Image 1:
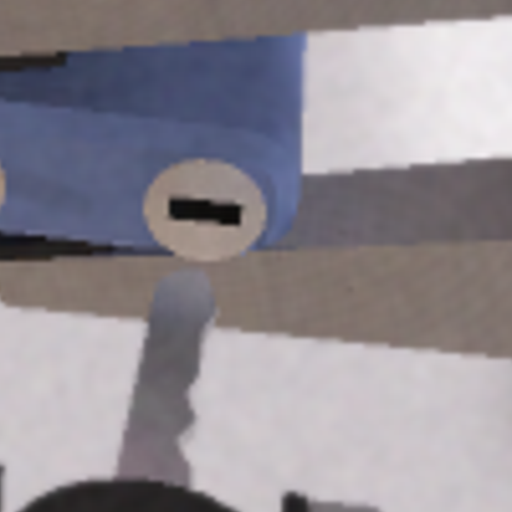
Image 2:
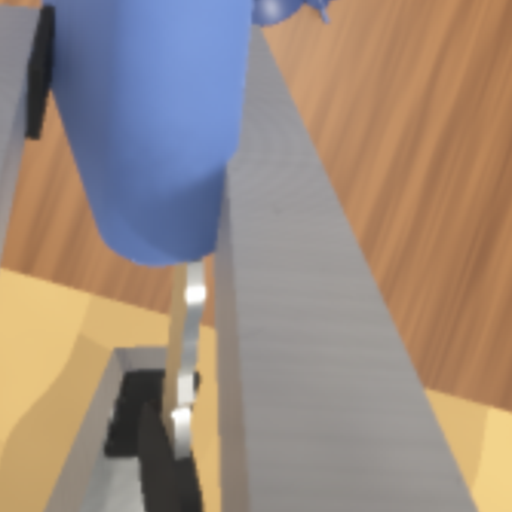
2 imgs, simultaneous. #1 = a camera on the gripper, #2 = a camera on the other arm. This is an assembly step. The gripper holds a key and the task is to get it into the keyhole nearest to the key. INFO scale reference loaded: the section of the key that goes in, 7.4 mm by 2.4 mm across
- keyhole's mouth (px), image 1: [204, 211]
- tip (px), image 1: [193, 277]
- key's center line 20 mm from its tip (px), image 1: [170, 397]
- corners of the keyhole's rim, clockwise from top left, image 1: [169, 195], [242, 204], [239, 226], [167, 217]
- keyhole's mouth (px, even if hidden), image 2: [163, 224]
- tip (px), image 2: [192, 256]
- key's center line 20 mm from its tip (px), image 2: [182, 366]
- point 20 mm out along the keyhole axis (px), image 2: [155, 343]
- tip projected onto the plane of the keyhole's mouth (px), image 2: [195, 218]
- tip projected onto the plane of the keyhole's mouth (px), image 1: [198, 244]
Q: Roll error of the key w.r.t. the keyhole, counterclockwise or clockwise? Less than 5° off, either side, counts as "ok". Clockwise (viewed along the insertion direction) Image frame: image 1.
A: ok
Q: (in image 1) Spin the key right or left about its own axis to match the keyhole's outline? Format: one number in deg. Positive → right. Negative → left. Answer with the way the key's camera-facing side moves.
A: 0
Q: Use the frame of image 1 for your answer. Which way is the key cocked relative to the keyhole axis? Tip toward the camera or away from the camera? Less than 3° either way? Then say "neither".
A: neither
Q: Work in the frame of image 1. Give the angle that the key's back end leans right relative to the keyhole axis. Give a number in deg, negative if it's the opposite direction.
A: -2
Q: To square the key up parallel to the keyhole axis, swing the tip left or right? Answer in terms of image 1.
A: left
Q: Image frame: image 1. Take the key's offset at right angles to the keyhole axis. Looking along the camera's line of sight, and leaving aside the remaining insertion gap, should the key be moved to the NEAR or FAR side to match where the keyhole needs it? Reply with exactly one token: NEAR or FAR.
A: NEAR
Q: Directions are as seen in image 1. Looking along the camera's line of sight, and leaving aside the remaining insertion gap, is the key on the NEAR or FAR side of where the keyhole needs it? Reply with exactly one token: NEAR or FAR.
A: FAR
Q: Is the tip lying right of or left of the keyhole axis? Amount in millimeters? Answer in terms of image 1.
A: 0 mm
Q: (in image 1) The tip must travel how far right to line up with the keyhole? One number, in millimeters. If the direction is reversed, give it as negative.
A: 0
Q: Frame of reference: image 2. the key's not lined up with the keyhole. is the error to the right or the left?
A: to the right
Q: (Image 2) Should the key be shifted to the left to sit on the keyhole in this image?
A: Yes
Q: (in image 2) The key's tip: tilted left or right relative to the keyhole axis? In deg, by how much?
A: 0°
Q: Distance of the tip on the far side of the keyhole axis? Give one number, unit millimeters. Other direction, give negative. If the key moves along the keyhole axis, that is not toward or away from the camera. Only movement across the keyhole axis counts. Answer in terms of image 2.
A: 2
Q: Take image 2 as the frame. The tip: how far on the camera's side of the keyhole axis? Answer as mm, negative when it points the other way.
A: -2
